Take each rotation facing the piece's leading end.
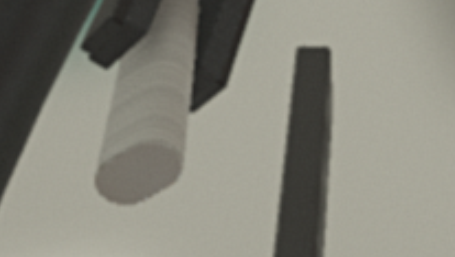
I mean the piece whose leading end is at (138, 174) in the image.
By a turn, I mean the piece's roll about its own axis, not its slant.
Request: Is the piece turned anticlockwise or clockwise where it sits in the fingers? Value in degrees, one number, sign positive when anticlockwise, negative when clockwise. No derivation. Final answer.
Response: -19.8
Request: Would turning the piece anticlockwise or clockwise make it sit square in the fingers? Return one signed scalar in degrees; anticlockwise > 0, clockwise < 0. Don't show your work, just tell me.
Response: 19.8
